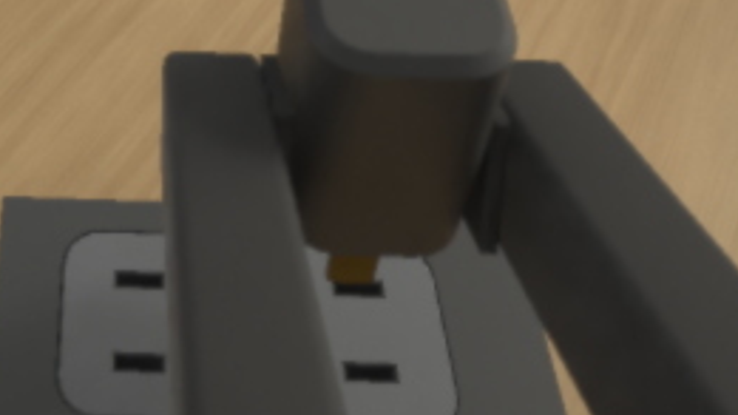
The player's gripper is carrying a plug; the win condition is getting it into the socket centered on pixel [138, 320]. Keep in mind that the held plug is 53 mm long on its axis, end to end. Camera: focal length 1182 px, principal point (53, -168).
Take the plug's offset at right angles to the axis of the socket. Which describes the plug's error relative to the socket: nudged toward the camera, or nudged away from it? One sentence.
It's nudged away from the camera.
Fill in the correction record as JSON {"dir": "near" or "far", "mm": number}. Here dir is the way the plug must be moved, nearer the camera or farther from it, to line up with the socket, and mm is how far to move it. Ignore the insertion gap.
{"dir": "near", "mm": 10.2}
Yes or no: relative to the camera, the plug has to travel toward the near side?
Yes
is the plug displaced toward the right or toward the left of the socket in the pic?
toward the right
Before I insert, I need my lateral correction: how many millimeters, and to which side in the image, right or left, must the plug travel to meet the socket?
26.9 mm, left
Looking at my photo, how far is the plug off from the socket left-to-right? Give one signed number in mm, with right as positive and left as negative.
+26.9 mm
